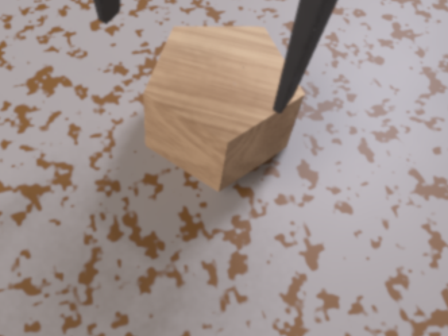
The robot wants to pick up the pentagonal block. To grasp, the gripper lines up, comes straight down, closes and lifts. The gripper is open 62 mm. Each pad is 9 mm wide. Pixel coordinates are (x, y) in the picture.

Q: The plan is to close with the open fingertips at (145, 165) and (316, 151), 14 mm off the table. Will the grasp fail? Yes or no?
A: Yes
